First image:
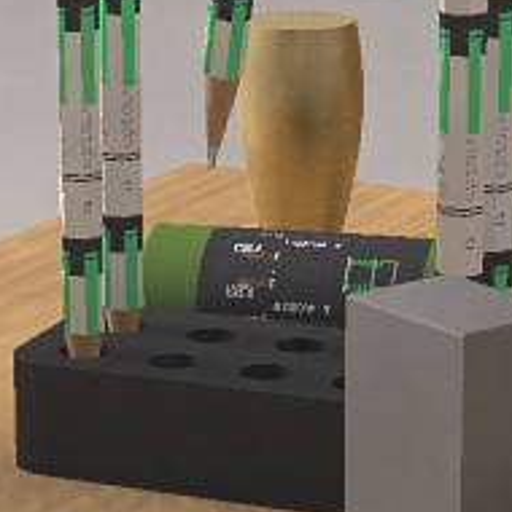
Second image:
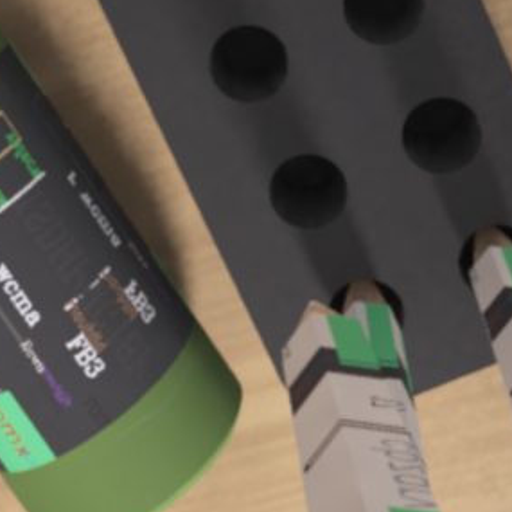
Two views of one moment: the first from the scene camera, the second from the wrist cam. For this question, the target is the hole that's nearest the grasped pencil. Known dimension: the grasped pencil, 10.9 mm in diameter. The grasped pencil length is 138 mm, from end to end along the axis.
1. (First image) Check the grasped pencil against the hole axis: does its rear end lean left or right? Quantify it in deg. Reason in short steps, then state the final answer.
Leading end at (211, 168)
30 mm back along its center line: (225, 53)
If it were straight, that would be at (210, 46)
The difference has a component of 14.6 px right
At about 4.25 px/mm, that's 14.6 / 4.25 = 3.4 mm
Its rear end leans asin(3.4 / 30) = 7° that way, so its leading end points left
Final answer: Right, 7°
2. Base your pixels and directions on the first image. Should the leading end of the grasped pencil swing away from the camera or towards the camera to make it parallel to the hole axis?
Towards
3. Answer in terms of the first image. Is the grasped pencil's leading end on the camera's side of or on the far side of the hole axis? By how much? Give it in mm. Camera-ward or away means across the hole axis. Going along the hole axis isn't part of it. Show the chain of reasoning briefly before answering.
The first image: leading end at (211, 168), hole at (210, 335)
The second image: leading end at (313, 304), hole at (308, 191)
Let g be the gap along the axis, d the offset away from the first image's camera, and s the offset to the right in the first image
s ≈ 0.4 mm
In the first image it looks 40.1 mm out along the axis: 0.96 g + 0.29 d = 40.1
In the second image it looks 0.0 mm across the axis (right is positive): -0.72 d - 0.69 s = 0.0
Solving: g = 41.9 mm, d = -0.4 mm
Final answer: Camera's side, 0.4 mm
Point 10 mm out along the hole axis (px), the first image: (210, 296)
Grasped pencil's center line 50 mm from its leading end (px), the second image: (350, 429)
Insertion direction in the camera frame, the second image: [0.04, -0.18, 0.98]
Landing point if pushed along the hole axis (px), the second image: (308, 188)
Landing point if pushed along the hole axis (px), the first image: (212, 335)
